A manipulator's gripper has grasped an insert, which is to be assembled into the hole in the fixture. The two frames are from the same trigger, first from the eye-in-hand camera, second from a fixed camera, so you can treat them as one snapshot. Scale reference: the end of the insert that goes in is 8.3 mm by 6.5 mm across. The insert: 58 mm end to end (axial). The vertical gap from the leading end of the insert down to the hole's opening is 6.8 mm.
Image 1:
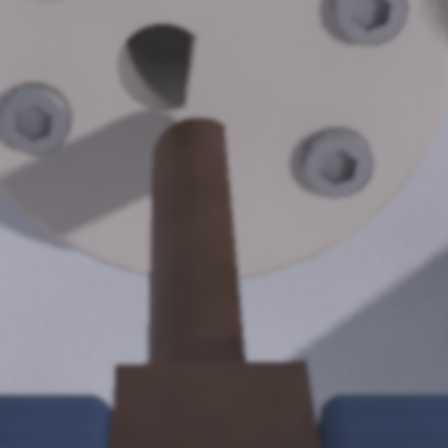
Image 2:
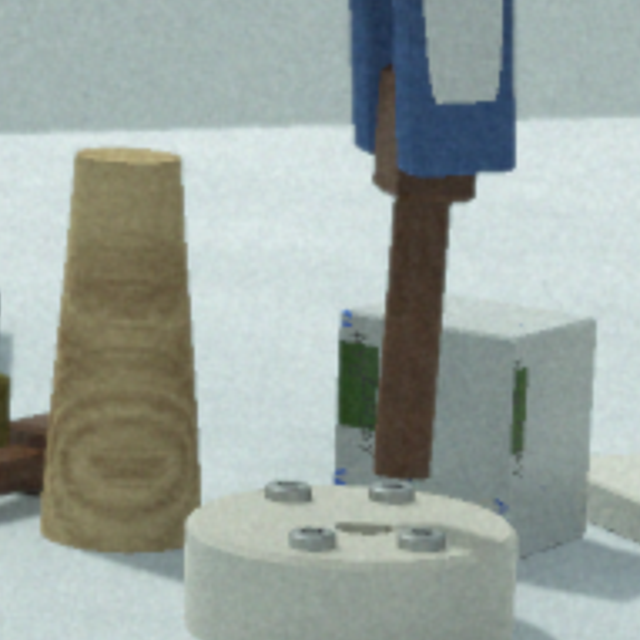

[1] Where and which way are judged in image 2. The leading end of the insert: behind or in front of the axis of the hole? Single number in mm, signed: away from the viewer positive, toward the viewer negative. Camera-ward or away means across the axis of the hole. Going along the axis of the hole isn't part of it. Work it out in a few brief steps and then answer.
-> Image 2: tip at [401, 474], hole at [364, 527]
Image 1: tip at [198, 159], hole at [162, 68]
Let g be the gap along the axis, d the offset away from image 2's camera, and s the offset to the right in image 2
s ≈ 4.9 mm
In image 2 it looks 7.8 mm out along the axis: 0.97 g + 0.24 d = 7.8
In image 1 it looks 4.3 mm across the axis (right is positive): 0.99 d - 0.15 s = 4.3
Solving: g = 6.8 mm, d = 5.1 mm
So: 5.1

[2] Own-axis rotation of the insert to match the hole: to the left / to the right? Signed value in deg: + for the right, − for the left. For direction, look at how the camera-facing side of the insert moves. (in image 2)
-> -9

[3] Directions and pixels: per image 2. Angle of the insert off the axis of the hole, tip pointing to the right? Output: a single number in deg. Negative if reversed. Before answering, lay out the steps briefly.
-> Tip at [401, 474]
30 mm back along its center line: [417, 266]
If it were straight, that would be at [409, 267]
The difference has a component of 7.9 px to the right
At about 7.07 px/mm, that's 7.9 / 7.07 = 1.1 mm
Its tail end leans asin(1.1 / 30) = 2° that way, so its tip points to the left
So: -2

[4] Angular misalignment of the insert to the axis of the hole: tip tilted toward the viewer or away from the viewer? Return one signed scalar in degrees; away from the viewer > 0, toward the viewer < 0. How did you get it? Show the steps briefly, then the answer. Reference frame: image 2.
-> If it were straight, the insert would be seen about 77° from end-on
It's seen about 80° from end-on
Its tail end leans 80 - 77 = 3° away from the viewer, so its tip points toward the viewer
So: -3
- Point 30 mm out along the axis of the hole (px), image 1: [143, 203]
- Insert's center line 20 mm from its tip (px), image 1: [203, 271]
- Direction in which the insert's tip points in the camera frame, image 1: [-0.03, -0.47, 0.88]
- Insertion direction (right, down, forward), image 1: [0.01, -0.43, 0.90]
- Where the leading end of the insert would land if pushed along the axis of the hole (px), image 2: [399, 520]
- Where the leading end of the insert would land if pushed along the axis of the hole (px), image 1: [199, 131]
